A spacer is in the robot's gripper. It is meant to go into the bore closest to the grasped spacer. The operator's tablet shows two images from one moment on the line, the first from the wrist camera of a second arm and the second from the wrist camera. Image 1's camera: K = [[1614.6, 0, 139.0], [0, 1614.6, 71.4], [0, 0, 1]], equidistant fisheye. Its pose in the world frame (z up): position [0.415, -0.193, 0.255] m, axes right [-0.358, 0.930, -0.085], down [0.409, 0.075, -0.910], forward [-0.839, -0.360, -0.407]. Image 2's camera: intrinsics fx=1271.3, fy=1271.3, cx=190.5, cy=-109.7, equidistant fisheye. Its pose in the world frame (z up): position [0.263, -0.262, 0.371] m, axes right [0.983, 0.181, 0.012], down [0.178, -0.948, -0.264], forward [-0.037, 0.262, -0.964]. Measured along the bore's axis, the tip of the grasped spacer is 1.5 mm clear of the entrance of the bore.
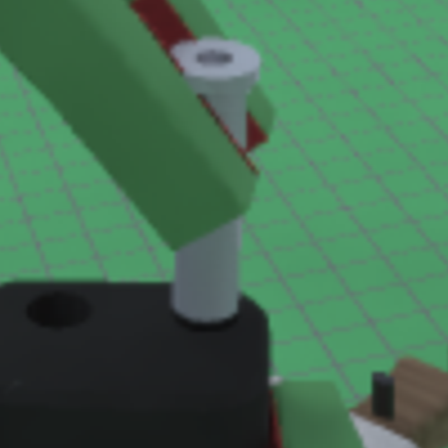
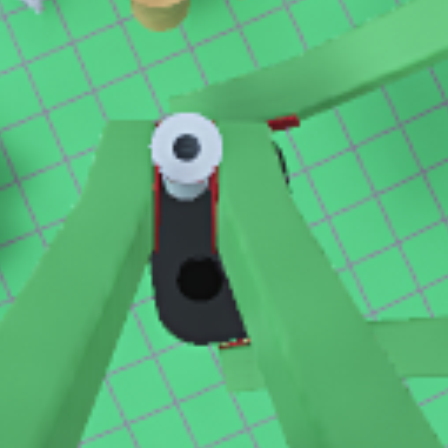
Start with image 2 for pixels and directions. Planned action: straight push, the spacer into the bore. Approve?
Yes. It's lined up and straight, so slide it straight in.
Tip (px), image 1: (205, 303)
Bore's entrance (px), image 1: (205, 313)
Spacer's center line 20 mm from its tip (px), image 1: (210, 155)
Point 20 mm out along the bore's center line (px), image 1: (209, 167)
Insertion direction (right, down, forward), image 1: [0.00, 0.91, 0.42]
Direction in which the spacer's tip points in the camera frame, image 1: [-0.01, 0.91, 0.42]
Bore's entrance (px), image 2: (185, 178)
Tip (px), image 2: (185, 177)
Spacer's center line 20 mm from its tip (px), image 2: (186, 159)
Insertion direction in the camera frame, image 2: [-0.01, 0.35, 0.94]
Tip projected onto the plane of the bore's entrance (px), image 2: (185, 178)
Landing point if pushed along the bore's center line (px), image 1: (205, 314)
